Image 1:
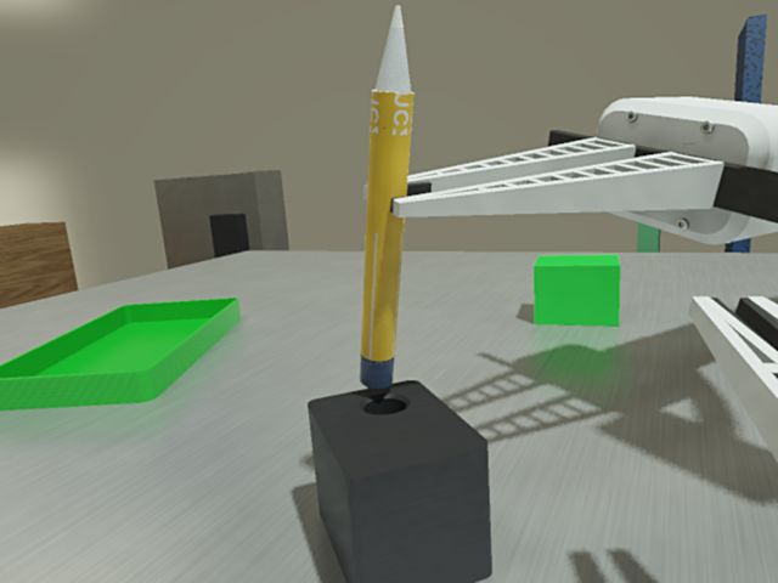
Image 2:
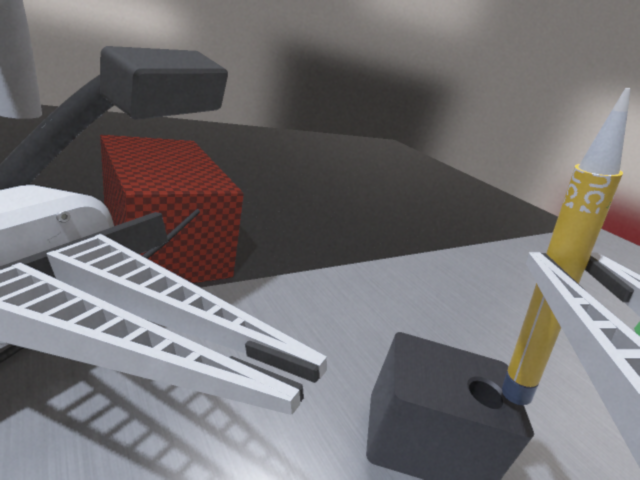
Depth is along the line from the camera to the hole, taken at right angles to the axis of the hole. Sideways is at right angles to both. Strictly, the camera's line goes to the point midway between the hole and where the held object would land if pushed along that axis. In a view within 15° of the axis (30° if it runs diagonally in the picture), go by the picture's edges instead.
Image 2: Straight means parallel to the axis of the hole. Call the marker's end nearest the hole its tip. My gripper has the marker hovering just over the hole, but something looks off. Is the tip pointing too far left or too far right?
Too far right.

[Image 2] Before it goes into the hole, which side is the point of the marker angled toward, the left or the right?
It's angled toward the right.

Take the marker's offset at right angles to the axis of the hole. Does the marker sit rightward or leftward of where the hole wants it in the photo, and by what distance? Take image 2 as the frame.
Rightward, 9.5 mm

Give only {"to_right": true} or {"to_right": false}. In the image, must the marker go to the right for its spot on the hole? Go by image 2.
{"to_right": false}

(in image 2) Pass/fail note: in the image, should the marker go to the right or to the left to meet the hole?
To the left

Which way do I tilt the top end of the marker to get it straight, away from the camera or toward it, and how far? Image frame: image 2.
Away from the camera, 10 degrees

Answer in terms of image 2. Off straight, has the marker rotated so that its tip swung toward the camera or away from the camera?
Away from the camera
